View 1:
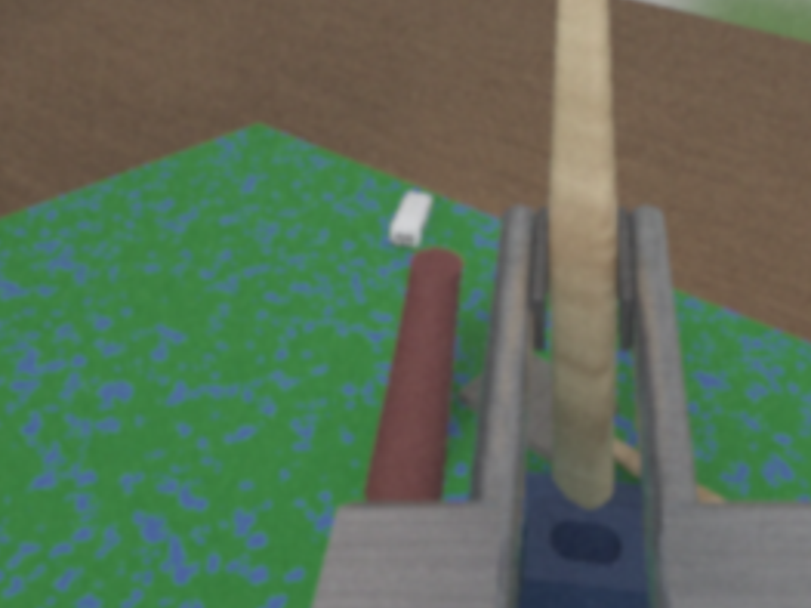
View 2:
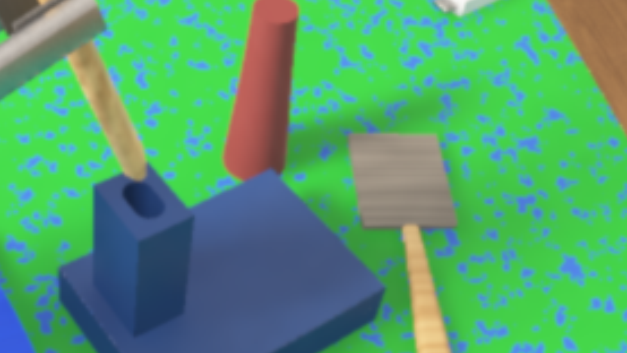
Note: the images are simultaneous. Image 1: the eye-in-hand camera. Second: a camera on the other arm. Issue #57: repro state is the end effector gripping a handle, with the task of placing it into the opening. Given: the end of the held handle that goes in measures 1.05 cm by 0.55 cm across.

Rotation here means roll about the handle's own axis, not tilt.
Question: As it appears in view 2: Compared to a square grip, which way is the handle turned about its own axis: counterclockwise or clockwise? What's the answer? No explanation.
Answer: Clockwise
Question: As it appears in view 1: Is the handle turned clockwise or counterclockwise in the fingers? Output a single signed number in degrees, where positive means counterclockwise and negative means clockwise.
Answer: -25
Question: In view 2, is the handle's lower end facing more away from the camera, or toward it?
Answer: Away
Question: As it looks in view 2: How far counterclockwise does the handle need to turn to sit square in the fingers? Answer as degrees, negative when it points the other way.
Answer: 25
